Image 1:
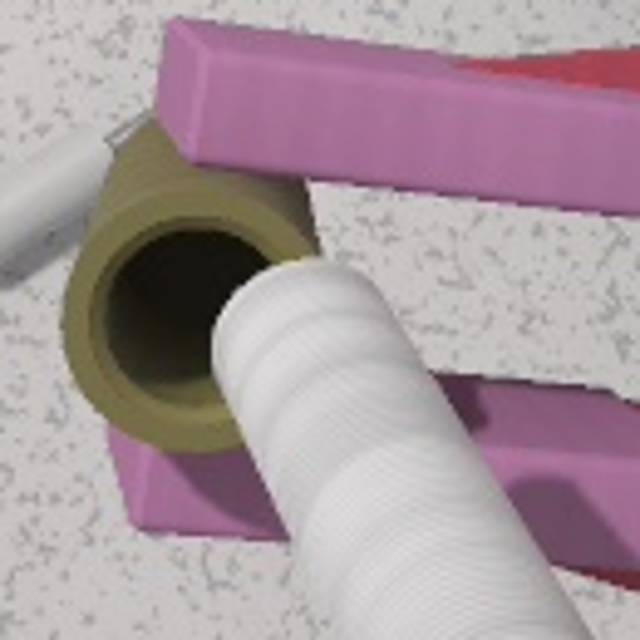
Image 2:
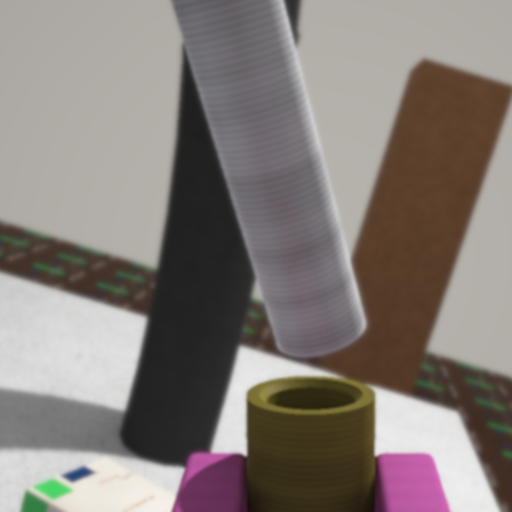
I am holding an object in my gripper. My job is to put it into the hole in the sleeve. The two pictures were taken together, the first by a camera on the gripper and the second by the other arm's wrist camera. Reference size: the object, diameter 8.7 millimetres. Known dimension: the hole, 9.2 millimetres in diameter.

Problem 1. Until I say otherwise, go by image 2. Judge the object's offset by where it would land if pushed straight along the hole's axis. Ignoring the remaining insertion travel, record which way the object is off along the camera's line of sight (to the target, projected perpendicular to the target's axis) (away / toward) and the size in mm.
Toward, 5 mm

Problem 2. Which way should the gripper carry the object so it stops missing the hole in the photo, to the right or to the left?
It should carry it to the left.

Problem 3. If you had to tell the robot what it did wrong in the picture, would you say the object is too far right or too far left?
I'd say it's too far right.

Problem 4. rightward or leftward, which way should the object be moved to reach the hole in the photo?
leftward

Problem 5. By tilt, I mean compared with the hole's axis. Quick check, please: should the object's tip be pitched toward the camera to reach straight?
Yes

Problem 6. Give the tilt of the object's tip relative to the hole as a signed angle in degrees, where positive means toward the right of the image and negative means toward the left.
+14°

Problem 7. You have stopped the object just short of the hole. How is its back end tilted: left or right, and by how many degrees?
Left, 14°

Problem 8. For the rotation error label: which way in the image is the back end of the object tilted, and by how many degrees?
Left, 14°
